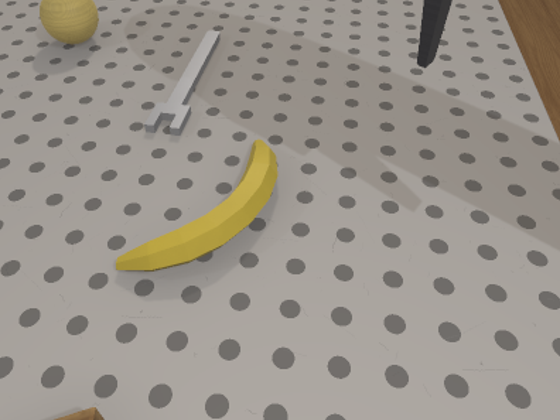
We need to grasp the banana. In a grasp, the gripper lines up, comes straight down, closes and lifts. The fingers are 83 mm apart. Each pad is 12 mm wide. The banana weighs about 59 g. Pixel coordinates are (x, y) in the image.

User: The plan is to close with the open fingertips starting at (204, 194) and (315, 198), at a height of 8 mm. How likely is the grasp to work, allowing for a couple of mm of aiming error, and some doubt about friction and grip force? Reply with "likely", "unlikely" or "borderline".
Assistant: likely
